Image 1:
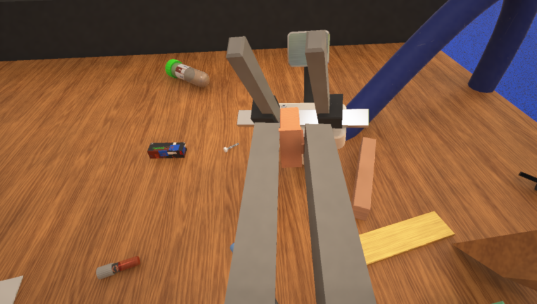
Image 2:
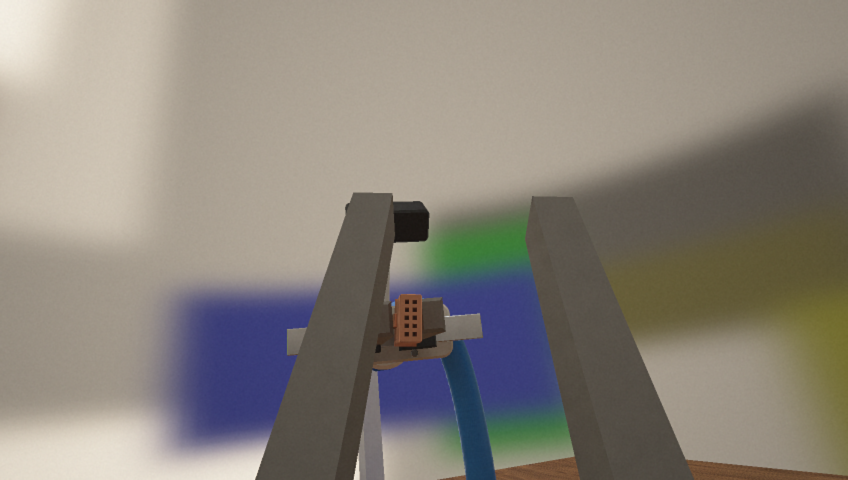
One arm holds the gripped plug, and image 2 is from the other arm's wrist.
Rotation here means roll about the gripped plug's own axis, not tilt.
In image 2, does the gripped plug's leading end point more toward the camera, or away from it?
Toward
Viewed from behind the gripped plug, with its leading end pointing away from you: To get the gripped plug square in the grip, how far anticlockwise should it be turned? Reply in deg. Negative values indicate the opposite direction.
-5
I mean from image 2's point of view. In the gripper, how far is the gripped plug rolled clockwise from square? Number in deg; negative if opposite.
5
